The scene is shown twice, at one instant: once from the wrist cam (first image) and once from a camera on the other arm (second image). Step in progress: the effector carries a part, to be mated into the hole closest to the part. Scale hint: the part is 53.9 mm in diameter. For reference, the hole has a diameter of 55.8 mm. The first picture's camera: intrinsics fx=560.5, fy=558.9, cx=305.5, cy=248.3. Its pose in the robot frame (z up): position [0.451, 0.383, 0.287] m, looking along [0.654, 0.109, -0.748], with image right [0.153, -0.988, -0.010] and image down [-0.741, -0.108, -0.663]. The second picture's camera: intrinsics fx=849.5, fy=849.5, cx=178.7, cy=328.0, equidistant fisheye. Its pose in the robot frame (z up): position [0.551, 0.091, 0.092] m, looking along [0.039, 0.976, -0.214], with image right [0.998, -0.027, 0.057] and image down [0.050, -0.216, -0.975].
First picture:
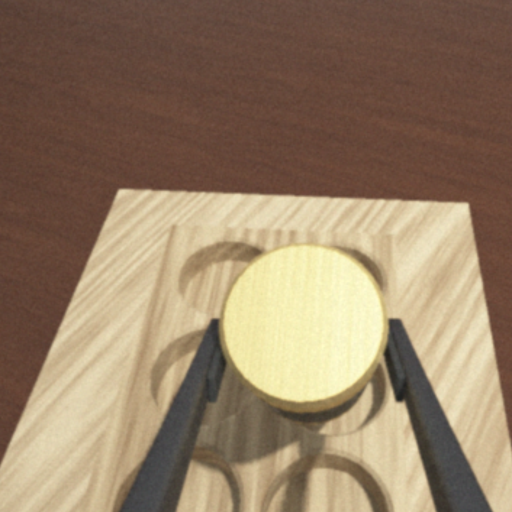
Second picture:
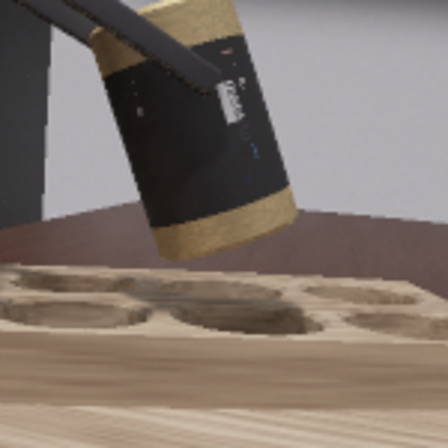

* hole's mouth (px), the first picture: (331, 379)
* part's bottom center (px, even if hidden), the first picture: (311, 364)
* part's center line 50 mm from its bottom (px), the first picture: (307, 342)
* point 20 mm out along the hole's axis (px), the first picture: (332, 359)
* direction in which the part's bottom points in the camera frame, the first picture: [0.04, 0.35, 0.94]
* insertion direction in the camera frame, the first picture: [0.01, 0.66, 0.75]
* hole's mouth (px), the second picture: (249, 316)
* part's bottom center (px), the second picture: (229, 237)
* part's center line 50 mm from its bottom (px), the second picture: (189, 108)
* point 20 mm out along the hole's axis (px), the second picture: (253, 262)
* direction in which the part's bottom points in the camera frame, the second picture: [0.30, 0.92, 0.24]
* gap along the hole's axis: 27.6 mm
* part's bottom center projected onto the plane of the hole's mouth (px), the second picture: (225, 310)
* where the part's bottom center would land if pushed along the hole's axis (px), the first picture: (311, 392)

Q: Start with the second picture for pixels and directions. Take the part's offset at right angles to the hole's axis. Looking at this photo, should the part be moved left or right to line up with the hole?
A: It should be moved right.

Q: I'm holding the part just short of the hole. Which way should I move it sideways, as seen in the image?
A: Right.

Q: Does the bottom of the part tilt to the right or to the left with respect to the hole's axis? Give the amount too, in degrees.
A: right, 21°

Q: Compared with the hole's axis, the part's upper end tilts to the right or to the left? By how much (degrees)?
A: left, 21°

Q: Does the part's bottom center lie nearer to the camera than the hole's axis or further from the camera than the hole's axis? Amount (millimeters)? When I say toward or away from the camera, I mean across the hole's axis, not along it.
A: further, 8.0 mm

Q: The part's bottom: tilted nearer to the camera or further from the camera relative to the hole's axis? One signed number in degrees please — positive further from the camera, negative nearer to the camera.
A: 4

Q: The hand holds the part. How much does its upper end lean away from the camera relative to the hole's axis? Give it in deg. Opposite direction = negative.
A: -4

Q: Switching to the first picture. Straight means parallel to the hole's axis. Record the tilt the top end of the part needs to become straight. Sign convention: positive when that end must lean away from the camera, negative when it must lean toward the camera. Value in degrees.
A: 21°

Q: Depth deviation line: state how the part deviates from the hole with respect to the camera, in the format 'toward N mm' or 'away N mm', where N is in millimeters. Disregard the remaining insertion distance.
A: toward 7.3 mm

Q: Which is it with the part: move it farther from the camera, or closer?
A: Move it farther from the camera, 7.3 mm.
